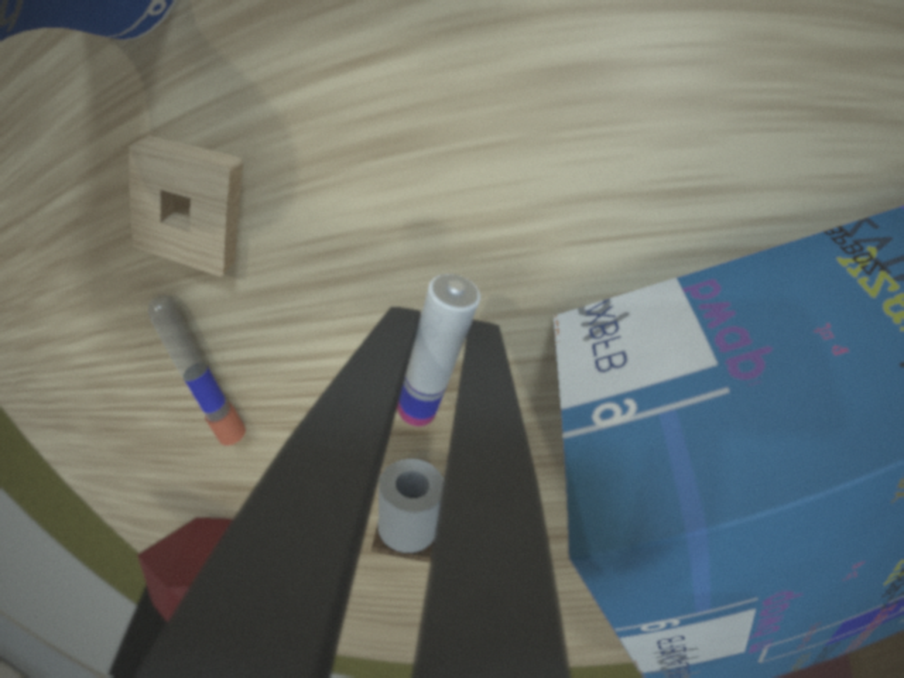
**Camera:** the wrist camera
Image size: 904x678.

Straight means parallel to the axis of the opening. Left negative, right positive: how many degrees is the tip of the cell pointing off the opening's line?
-6°
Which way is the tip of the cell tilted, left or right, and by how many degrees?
Left, 6 degrees
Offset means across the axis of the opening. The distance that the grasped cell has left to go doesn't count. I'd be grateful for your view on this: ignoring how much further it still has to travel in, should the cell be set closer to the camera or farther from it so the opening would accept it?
farther
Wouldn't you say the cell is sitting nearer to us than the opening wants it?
Yes
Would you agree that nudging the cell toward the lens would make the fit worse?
Yes
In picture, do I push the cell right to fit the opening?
Yes
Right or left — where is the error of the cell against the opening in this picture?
Left
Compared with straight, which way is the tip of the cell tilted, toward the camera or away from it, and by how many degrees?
Away from the camera, 9°
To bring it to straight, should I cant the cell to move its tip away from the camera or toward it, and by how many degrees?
Tip toward the camera, 9°
